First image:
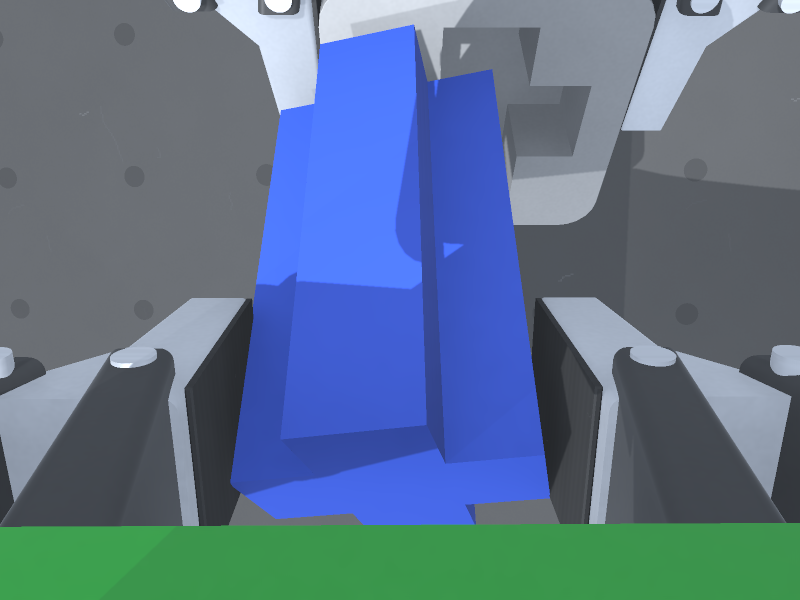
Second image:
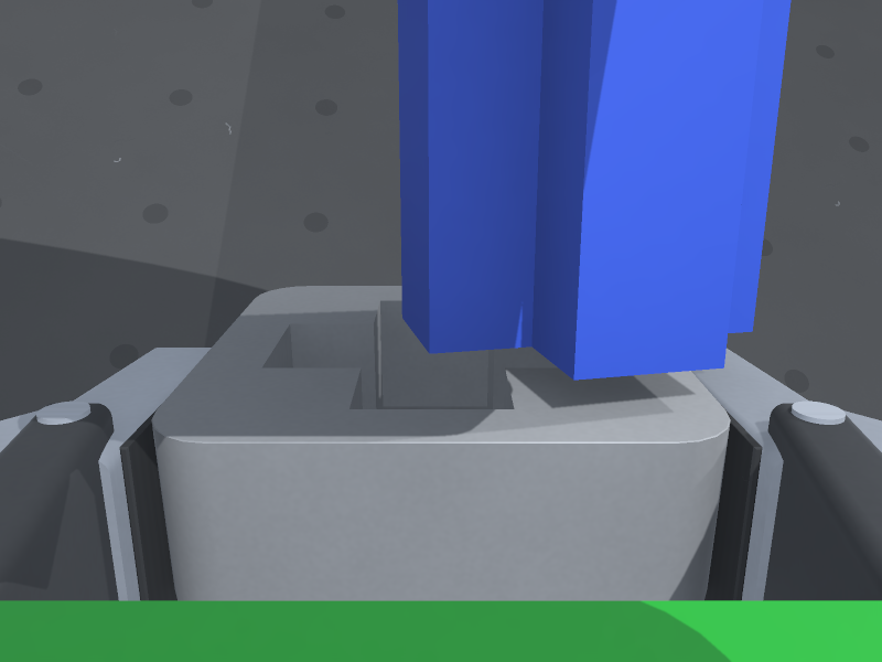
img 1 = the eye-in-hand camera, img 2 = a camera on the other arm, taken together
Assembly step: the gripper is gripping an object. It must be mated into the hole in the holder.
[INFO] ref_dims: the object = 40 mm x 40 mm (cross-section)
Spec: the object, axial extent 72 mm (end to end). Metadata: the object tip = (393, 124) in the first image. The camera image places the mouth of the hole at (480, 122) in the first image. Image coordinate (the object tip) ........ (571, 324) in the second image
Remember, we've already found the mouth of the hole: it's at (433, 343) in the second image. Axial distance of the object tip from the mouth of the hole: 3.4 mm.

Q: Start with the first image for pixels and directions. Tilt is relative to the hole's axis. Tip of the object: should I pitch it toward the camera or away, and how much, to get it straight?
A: Away, 3°
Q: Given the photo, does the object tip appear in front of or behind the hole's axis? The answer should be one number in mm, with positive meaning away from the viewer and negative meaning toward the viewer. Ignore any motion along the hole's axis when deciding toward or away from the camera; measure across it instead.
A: -4.0
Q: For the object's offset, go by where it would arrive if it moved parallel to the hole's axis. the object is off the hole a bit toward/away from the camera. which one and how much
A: toward, 4.0 mm
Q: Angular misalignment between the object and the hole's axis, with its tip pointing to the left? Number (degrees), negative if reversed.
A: 0
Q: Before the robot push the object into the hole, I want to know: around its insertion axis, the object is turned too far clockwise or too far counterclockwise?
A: Too far counterclockwise
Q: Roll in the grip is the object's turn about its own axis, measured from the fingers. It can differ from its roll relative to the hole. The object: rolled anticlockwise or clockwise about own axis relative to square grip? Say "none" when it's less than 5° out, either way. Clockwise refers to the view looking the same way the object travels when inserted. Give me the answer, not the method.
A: anticlockwise
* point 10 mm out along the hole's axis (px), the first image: (484, 155)
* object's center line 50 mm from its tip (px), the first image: (394, 348)
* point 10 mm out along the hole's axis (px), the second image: (433, 268)
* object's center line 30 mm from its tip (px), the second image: (583, 71)
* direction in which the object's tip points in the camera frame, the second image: [0.00, 0.97, 0.26]
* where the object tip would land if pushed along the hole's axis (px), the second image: (569, 349)
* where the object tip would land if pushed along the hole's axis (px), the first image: (393, 113)
